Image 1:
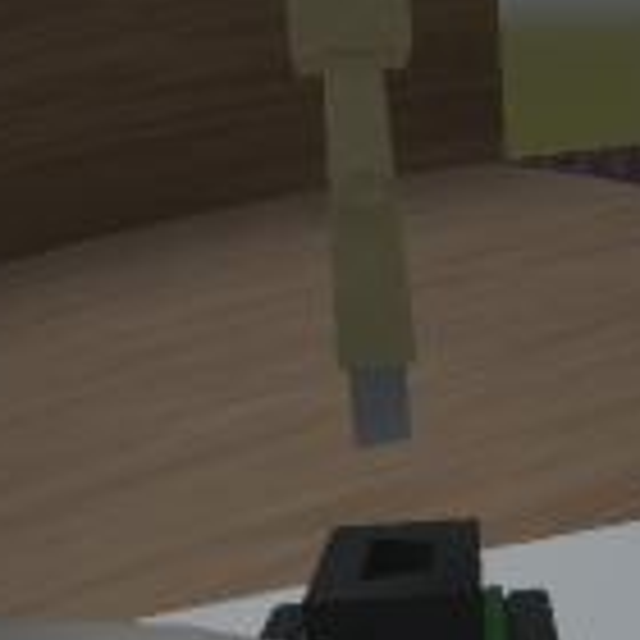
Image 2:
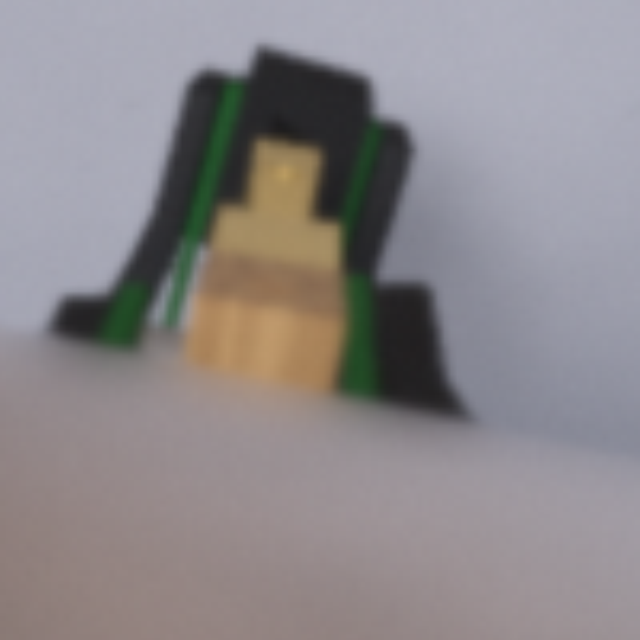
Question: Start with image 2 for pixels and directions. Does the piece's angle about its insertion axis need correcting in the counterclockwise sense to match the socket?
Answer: No.
